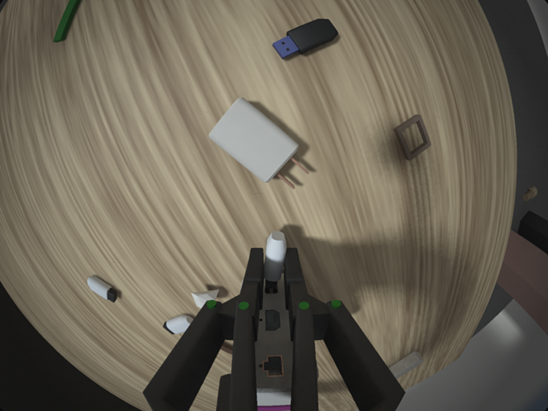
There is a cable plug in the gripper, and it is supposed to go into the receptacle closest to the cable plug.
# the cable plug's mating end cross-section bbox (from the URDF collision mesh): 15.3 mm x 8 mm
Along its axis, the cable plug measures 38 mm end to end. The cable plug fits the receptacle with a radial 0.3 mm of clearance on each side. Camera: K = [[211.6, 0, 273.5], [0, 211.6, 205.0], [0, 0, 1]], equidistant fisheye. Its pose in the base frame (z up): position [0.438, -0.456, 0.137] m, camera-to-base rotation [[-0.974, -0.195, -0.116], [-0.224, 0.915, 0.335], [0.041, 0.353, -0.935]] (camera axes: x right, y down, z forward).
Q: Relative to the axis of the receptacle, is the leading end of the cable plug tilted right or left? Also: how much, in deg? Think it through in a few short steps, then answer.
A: Leading end at x=270, y=281
30 mm back along its center line: x=276, y=246
If it were straight, that would be at x=270, y=246
The difference has a component of 5.9 px right
At about 1.55 px/mm, that's 5.9 / 1.55 = 3.8 mm
Its tail end leans asin(3.8 / 30) = 7° that way, so its leading end points left
=> Left, 7 degrees

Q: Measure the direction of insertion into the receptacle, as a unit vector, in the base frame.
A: [-0.22, 0.97, 0.00]

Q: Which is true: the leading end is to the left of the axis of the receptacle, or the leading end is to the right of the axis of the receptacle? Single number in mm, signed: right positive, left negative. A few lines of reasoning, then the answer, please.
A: Leading end at x=270, y=281, receptacle at x=271, y=285
Gap along the axis ≈ 2.7 mm
Pushed straight in, it lands at x=270, y=284
Its miss has a component of 0.3 px left
Scale that way ≈ 1.39 px/mm
Offset = 0.3 / 1.39 = 0.2 mm
=> -0.2

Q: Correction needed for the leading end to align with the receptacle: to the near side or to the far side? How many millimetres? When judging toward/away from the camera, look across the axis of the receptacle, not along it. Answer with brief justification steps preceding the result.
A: Leading end at x=270, y=281, receptacle at x=271, y=285
Gap along the axis ≈ 2.7 mm
Pushed straight in, it lands at x=270, y=284
Its miss has a component of 1.1 px to the far side
Scale that way ≈ 0.91 px/mm
Offset = 1.1 / 0.91 = 1.2 mm
=> Near side, 1.2 mm

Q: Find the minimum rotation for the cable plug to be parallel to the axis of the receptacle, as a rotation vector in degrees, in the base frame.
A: [0, 0, 7]
